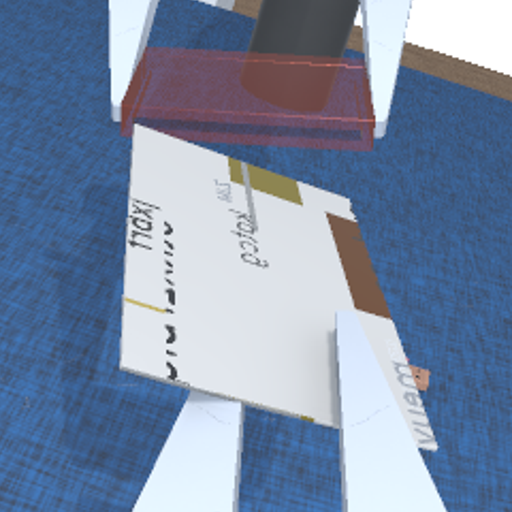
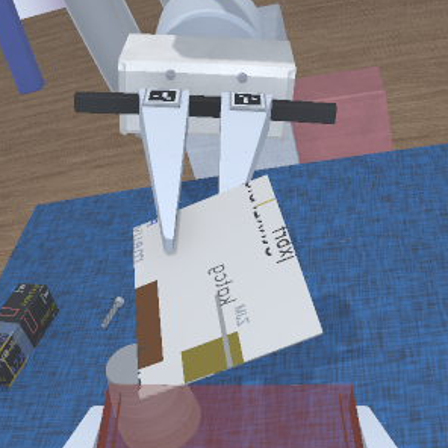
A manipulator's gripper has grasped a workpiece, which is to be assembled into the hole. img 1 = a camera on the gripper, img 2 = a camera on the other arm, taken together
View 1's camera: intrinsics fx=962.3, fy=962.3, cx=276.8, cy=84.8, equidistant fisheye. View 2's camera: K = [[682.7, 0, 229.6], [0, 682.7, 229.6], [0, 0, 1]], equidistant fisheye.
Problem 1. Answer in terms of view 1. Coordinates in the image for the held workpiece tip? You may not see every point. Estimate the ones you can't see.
(243, 163)
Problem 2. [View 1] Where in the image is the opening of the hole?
(246, 129)
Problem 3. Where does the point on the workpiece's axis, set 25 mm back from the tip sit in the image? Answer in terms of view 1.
(253, 218)
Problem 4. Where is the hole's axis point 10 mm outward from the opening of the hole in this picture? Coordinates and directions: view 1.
(244, 147)
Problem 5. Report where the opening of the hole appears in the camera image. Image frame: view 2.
(230, 395)
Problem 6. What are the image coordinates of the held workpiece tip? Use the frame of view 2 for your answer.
(229, 368)
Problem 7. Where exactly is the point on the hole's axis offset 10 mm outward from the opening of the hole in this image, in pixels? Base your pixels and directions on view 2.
(230, 367)
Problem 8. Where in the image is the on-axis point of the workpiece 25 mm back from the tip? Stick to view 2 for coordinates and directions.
(218, 308)
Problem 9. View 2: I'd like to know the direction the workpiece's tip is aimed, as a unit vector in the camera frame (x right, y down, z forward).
[0.13, 0.55, -0.82]
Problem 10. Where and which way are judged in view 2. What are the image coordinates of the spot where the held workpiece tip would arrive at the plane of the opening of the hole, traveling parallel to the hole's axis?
(229, 403)
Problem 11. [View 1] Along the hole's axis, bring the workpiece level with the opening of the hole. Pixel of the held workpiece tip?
(246, 140)
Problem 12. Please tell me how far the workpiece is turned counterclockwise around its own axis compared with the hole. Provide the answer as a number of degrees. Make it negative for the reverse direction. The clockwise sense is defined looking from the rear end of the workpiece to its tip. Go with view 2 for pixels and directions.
-21
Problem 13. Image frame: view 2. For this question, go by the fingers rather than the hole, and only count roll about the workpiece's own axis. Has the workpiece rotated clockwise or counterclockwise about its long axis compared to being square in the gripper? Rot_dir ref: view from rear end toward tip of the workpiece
Clockwise
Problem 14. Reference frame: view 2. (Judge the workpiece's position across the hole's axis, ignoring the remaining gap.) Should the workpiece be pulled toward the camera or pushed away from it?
pulled
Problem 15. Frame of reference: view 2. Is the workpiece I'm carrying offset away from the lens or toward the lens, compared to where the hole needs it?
It's offset away from the lens.
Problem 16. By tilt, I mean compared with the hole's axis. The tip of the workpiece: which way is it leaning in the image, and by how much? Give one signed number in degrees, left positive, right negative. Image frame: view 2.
-7°
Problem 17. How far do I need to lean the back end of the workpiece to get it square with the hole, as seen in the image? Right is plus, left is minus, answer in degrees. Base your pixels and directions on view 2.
7°
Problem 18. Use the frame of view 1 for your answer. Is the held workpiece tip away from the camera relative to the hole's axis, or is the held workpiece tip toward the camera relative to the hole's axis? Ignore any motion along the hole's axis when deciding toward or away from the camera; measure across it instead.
Away
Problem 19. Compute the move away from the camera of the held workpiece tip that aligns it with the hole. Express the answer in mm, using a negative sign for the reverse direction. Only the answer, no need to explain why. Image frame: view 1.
-3
